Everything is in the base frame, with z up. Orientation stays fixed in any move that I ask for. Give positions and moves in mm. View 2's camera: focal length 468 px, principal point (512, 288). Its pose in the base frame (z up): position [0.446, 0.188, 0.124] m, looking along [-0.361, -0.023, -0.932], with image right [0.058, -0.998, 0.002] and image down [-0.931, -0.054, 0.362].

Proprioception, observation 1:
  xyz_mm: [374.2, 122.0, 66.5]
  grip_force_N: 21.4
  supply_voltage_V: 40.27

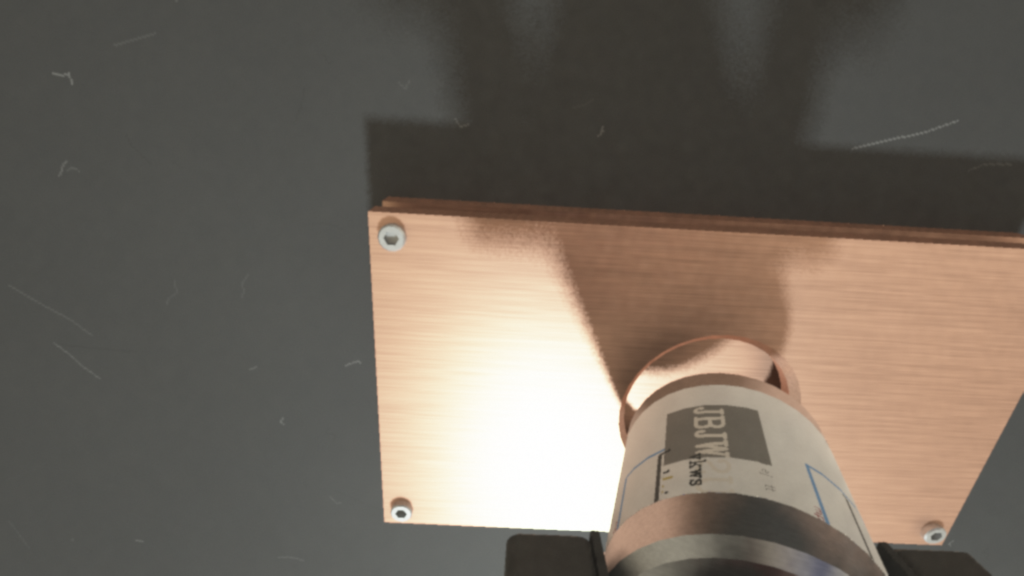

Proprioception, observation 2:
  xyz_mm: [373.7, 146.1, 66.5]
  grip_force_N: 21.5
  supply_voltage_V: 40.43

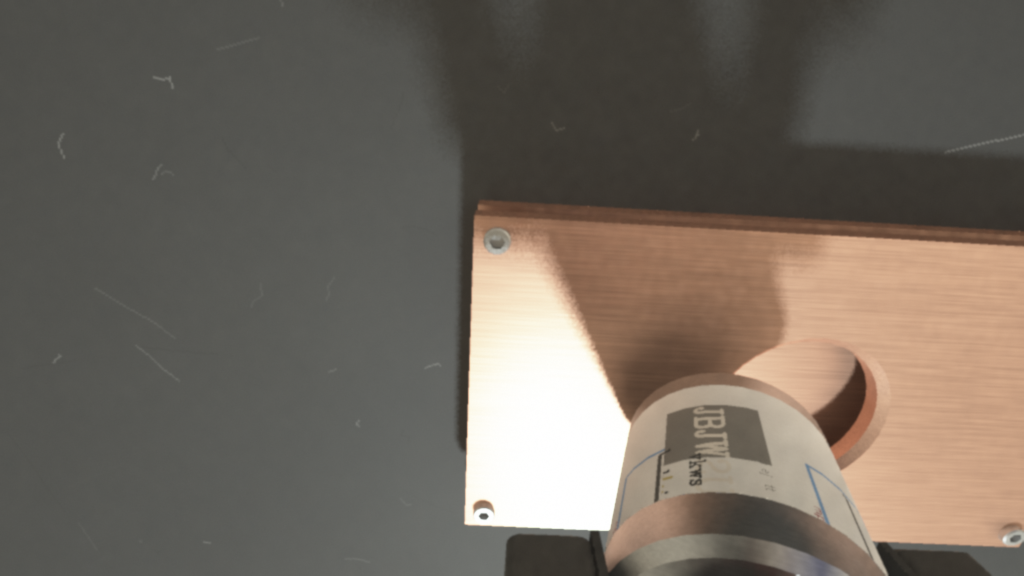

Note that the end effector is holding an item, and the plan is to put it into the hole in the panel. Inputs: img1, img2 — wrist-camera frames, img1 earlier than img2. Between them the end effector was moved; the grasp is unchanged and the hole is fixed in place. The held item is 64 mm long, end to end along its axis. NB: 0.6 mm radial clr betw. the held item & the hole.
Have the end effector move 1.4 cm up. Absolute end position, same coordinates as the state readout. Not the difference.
[373.7, 146.1, 80.5]
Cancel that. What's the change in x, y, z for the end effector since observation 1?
[-0.5, 24.1, 0.0]
